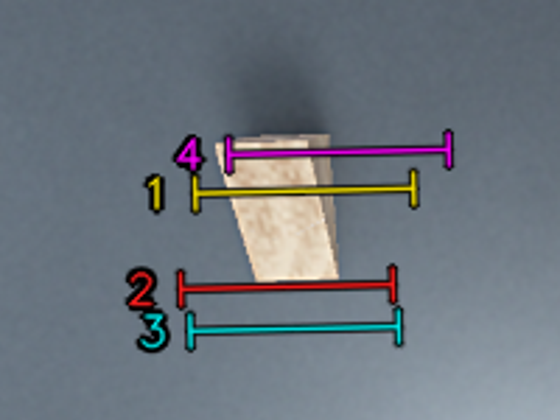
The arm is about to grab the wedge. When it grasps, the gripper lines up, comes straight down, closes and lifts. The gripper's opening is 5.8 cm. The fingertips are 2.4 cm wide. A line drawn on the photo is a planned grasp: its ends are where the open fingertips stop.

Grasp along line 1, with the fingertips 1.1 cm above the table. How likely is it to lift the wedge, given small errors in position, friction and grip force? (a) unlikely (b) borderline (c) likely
c
